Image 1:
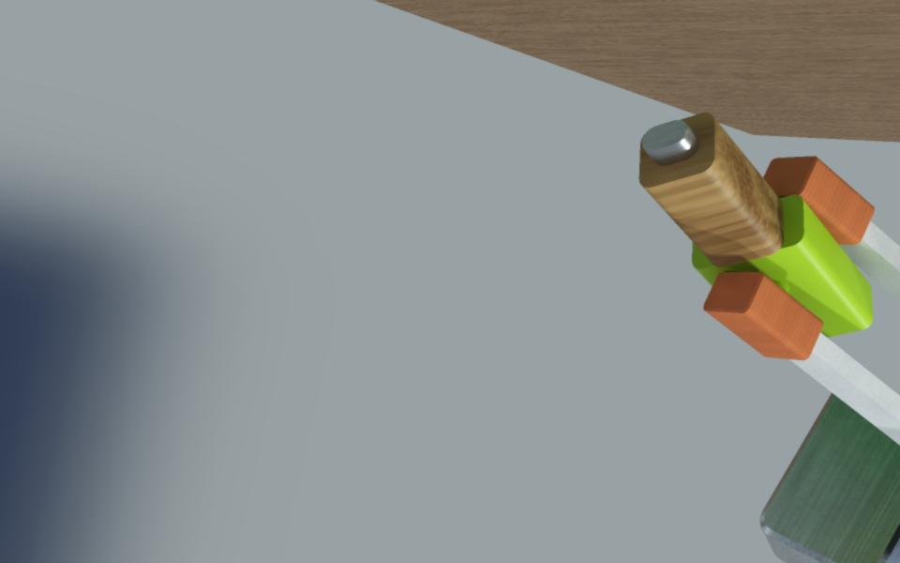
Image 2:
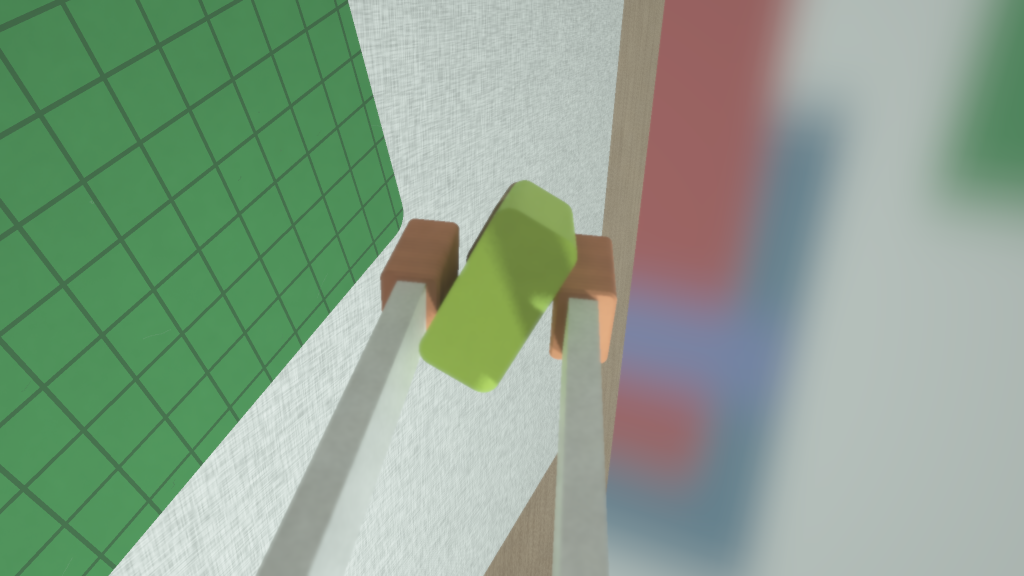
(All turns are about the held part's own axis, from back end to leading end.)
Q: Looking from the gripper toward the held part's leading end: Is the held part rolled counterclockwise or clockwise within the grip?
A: clockwise
